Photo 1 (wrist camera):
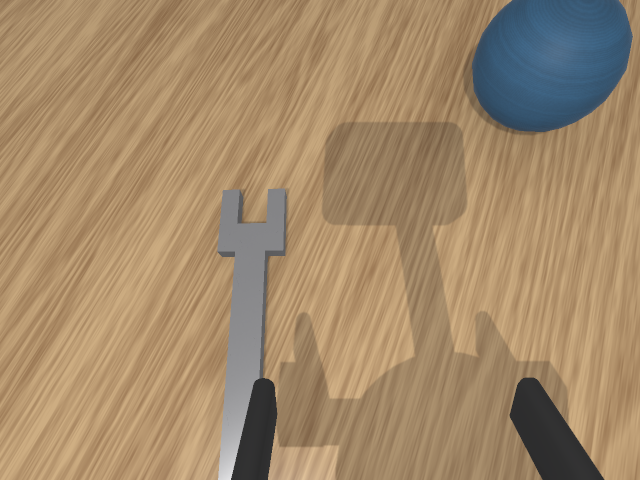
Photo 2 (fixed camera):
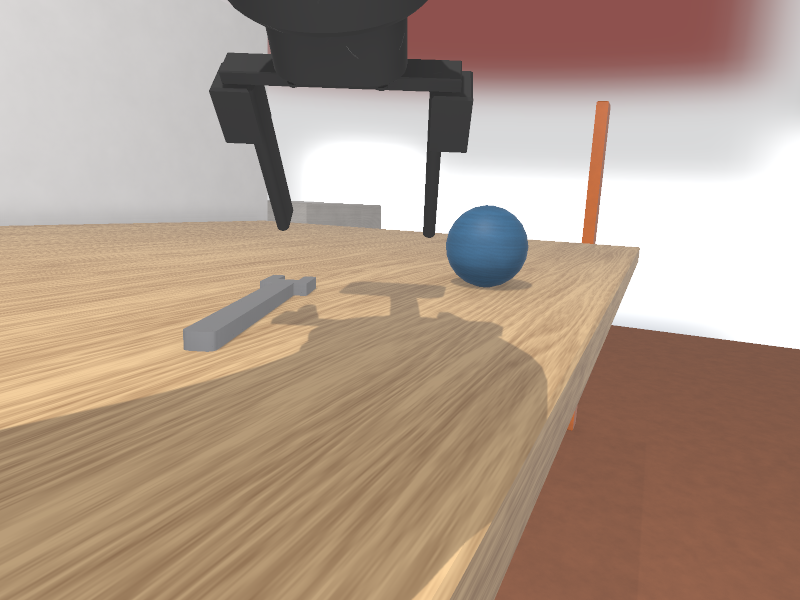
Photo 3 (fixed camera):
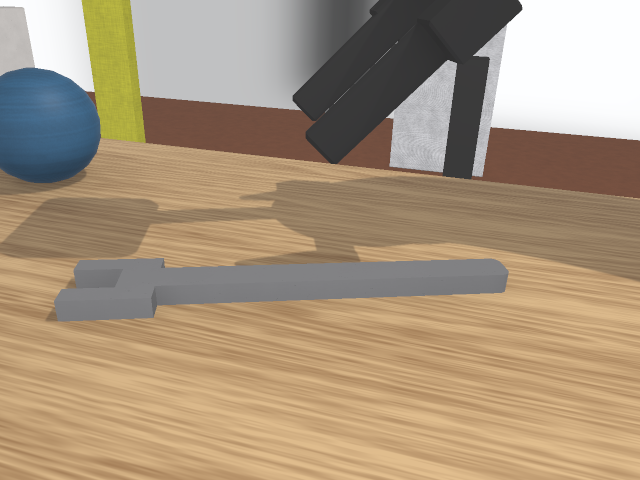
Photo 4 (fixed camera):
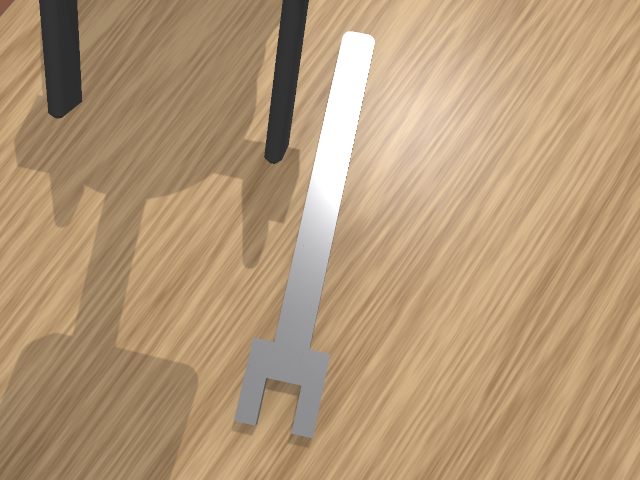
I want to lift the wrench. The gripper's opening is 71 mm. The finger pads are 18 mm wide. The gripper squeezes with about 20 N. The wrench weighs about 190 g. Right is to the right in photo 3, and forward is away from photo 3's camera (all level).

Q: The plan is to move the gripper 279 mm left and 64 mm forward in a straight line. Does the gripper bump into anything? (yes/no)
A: yes
